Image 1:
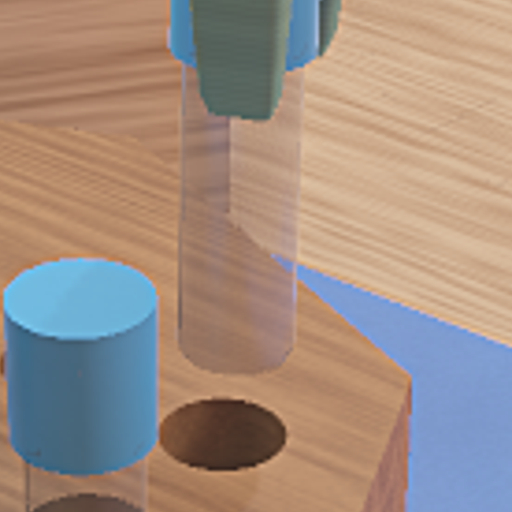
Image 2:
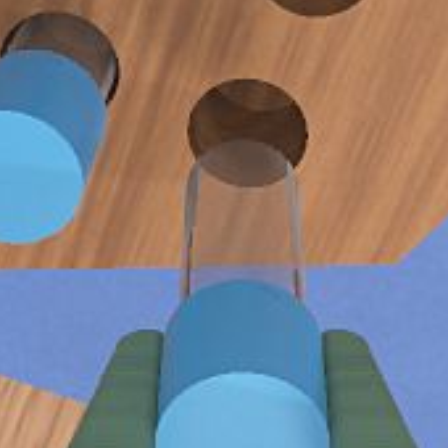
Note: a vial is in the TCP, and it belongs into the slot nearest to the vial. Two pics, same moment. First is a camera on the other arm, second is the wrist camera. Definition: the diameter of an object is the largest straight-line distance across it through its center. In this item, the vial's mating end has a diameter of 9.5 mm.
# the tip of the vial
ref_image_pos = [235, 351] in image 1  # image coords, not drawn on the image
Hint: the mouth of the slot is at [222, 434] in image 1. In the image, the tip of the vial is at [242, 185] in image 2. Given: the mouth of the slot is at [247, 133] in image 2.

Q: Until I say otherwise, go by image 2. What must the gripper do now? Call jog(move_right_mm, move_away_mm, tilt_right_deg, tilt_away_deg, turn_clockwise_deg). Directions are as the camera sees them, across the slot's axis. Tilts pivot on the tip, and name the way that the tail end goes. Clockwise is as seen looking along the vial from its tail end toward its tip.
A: jog(-0.4, -0.9, -5, 1, 0)
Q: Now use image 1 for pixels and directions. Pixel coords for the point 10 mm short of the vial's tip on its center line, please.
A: [238, 238]
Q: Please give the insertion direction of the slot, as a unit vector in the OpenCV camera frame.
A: [-0.01, 0.85, 0.52]
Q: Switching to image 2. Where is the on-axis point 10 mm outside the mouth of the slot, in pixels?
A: [237, 185]
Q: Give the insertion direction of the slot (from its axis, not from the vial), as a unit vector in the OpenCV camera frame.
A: [0.09, -0.46, 0.88]
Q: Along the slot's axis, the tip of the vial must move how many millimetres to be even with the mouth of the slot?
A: 8.1 mm
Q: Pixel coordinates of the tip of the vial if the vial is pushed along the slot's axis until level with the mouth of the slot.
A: [250, 144]
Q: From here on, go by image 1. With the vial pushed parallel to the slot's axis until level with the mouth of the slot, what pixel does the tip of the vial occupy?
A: [234, 434]
